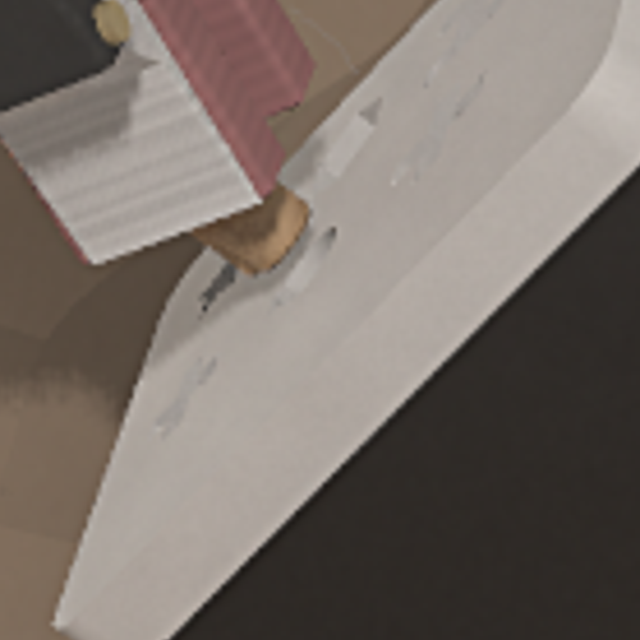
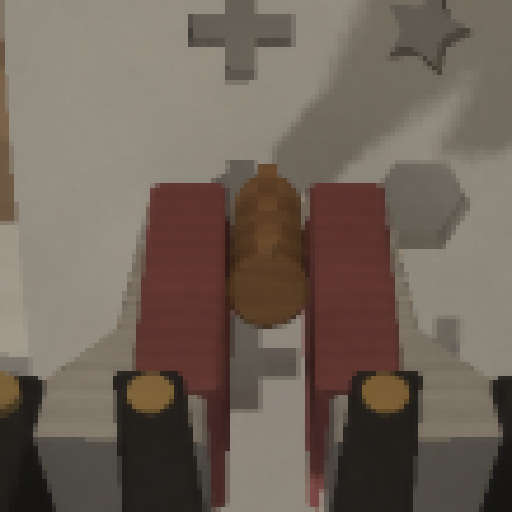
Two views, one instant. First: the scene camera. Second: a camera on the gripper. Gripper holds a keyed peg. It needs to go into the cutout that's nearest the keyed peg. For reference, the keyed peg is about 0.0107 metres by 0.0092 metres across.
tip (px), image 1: [288, 240]
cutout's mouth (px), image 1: [307, 267]
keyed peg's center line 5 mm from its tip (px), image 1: [252, 214]
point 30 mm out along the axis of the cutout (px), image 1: [87, 108]
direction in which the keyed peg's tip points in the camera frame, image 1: [0.79, 0.55, 0.25]
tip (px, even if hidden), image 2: [267, 206]
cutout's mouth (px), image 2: [241, 206]
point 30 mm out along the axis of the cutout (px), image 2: [236, 300]
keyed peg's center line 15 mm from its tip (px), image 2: [267, 249]
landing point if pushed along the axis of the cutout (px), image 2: [267, 199]
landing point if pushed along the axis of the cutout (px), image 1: [307, 255]
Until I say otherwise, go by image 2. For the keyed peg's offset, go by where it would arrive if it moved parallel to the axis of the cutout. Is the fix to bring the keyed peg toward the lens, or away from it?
Away from the lens, 1 mm.
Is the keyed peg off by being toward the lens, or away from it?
Toward the lens, 1 mm.
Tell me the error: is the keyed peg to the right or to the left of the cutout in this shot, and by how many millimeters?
To the right, 3 millimeters
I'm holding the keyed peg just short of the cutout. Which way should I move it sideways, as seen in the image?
Left.
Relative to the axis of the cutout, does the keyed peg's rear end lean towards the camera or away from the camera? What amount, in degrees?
0.0°
